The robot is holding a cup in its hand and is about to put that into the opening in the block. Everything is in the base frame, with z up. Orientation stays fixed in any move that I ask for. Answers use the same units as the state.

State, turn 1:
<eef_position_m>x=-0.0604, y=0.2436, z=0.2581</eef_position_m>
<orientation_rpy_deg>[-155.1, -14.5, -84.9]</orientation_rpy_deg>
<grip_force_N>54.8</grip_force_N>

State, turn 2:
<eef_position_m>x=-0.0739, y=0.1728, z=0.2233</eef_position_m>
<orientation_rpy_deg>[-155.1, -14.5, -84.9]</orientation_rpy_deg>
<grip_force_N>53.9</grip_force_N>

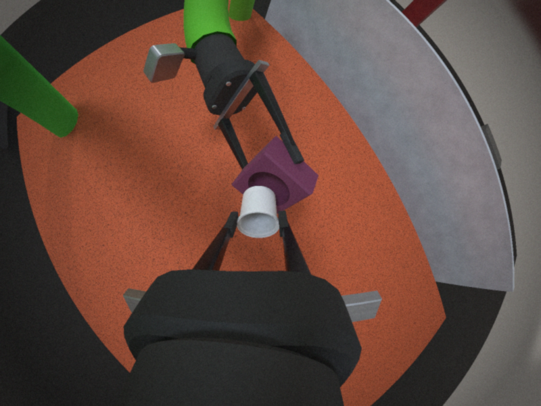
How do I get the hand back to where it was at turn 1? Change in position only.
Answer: x=0.0135, y=0.0708, z=0.0348
